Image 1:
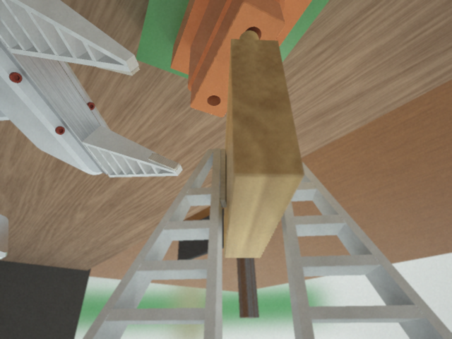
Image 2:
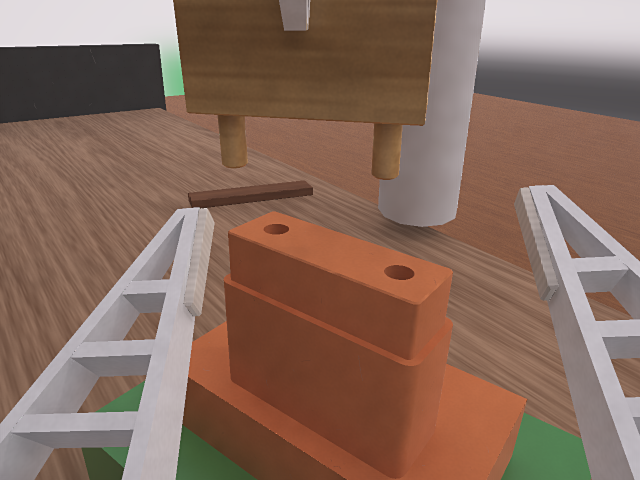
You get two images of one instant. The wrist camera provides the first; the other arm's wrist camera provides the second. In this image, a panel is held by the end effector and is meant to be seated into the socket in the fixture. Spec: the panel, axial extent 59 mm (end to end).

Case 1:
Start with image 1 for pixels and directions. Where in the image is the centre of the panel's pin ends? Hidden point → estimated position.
(243, 86)
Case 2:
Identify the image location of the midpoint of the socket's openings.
(231, 71)
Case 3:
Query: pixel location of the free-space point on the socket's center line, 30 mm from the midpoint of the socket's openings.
(234, 120)
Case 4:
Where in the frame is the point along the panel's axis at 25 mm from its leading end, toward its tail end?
(246, 134)
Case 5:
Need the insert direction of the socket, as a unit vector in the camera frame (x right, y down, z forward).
[-0.03, -0.84, 0.54]
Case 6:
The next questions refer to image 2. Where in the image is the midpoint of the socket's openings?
(332, 248)
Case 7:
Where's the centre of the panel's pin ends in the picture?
(307, 170)
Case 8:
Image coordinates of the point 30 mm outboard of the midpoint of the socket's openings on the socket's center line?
(337, 131)
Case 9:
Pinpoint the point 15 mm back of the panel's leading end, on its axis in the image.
(307, 109)
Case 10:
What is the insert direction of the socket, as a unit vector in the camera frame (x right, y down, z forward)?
[-0.02, 0.90, 0.43]
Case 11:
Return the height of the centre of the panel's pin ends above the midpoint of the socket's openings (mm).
19
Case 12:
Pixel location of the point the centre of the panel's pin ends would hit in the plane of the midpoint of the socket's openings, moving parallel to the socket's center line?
(306, 239)
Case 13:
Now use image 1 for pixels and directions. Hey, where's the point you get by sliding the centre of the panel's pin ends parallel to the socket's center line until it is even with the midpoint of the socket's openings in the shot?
(240, 56)
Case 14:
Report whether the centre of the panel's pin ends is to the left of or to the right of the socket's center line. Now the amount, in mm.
5 mm right
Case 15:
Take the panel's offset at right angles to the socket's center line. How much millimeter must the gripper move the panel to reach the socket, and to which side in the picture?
5 mm to the left
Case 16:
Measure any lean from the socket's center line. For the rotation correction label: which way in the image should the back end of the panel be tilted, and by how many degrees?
Right, 2°
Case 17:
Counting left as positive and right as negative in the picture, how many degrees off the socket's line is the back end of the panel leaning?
2°
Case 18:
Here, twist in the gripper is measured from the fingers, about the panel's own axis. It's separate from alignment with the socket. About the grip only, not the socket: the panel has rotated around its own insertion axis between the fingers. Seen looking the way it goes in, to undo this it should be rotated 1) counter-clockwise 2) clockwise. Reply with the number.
1
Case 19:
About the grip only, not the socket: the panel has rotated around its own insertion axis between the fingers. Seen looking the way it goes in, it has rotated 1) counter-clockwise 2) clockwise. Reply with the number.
2
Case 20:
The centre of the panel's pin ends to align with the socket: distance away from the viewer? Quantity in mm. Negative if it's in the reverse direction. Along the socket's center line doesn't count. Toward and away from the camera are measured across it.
7
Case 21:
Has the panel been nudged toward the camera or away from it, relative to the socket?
Toward it
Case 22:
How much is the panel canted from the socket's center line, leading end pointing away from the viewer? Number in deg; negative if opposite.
1
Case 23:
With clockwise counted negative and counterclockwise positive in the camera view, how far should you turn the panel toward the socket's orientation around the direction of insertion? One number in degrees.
-24°
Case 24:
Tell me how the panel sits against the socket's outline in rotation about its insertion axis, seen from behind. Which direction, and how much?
Counterclockwise, 24 degrees
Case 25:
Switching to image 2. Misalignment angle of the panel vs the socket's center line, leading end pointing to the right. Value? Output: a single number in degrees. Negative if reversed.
1
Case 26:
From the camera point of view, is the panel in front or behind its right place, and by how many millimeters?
Behind, 5 mm
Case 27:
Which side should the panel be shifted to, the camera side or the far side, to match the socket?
The camera side, 5 mm.
